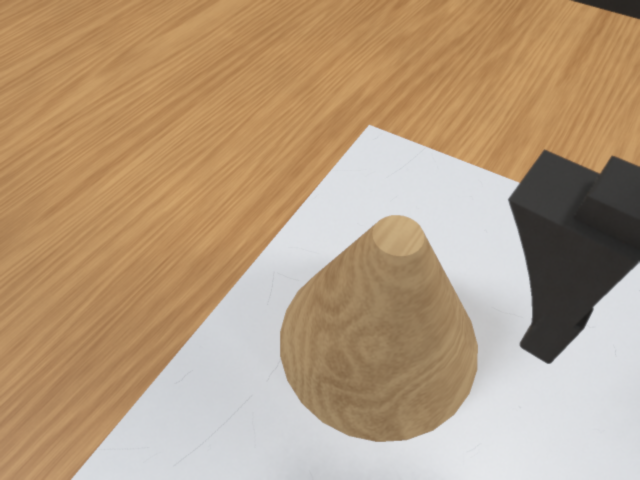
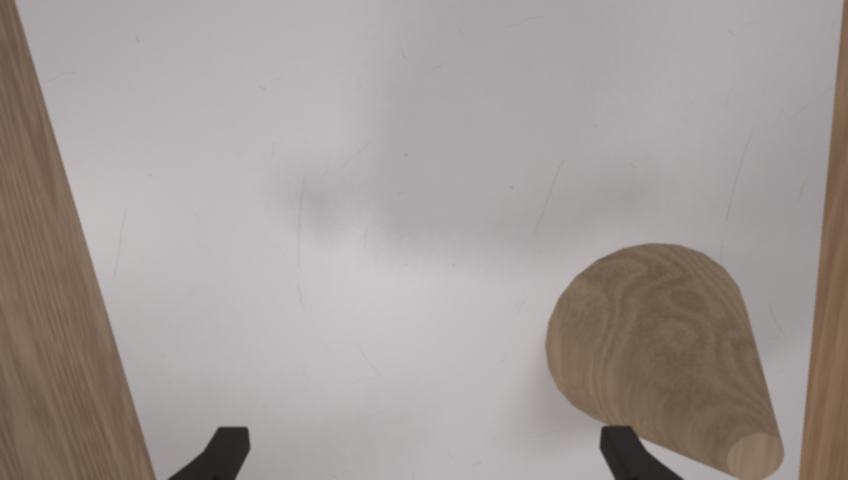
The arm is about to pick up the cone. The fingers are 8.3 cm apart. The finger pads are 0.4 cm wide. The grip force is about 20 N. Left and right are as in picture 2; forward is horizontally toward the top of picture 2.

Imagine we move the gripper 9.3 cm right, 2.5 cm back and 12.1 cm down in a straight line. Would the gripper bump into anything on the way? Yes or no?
Yes
